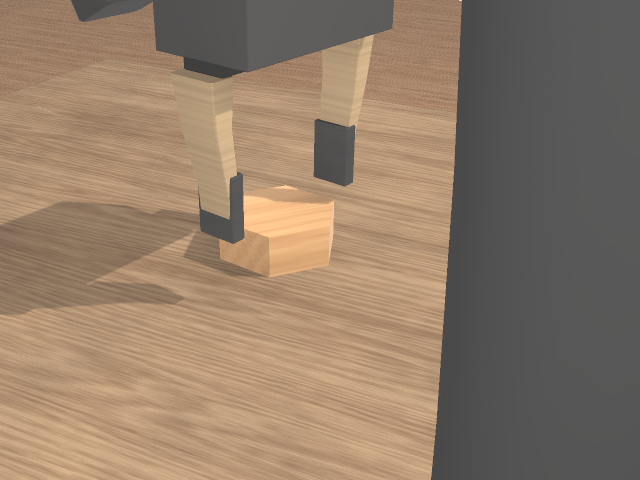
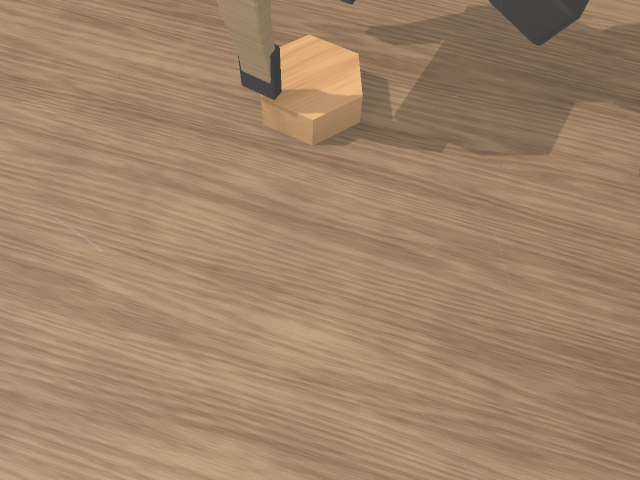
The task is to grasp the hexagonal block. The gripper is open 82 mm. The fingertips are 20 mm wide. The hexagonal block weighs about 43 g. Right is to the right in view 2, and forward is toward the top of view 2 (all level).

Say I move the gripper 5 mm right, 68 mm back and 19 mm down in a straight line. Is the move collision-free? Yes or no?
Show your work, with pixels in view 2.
Path of the gripper's tip: [302, 39] to [309, 150]
Height above the table: 35 mm to 16 mm
After 43 mm, a finger hits the hexagonal block at [356, 66].
Answer: No
